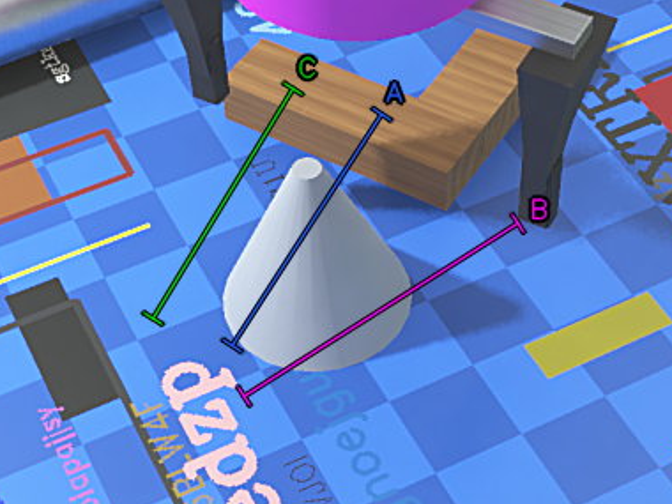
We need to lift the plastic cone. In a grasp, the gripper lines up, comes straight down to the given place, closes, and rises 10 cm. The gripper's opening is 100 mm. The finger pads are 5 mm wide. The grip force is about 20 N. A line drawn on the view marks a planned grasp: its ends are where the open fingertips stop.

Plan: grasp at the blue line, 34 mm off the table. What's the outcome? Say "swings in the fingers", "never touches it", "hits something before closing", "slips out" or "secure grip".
secure grip
